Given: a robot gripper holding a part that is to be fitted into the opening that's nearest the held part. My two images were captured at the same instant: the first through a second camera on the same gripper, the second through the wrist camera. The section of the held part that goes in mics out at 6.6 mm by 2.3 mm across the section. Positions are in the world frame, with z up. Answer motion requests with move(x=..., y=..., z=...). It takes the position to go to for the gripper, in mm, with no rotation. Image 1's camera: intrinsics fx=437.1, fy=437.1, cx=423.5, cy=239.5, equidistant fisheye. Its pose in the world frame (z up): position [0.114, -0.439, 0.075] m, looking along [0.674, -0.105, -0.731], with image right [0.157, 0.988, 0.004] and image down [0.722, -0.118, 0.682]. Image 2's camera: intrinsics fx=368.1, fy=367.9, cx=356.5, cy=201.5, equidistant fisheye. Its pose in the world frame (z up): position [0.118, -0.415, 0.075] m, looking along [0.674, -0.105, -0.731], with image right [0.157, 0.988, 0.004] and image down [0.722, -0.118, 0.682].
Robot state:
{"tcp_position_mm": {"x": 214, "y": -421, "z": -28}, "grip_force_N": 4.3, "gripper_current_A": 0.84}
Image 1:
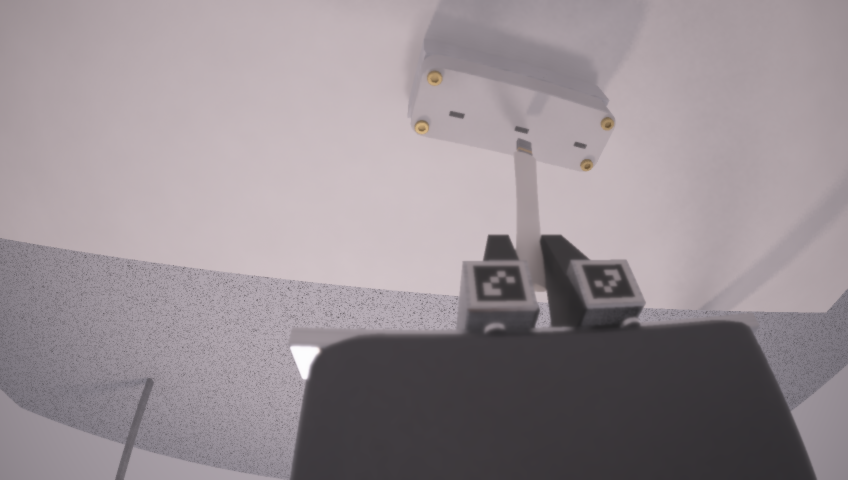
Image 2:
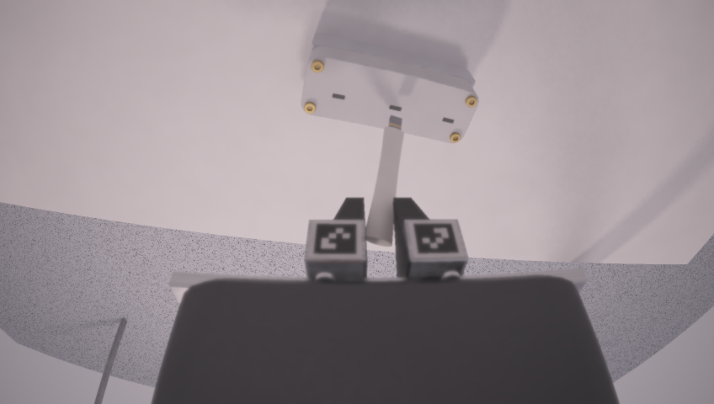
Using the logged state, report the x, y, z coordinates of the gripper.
{"x": 214, "y": -421, "z": -28}

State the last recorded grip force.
4.3 N

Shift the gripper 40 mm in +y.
move(x=214, y=-381, z=-28)

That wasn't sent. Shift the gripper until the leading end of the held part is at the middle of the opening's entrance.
move(x=212, y=-420, z=-36)
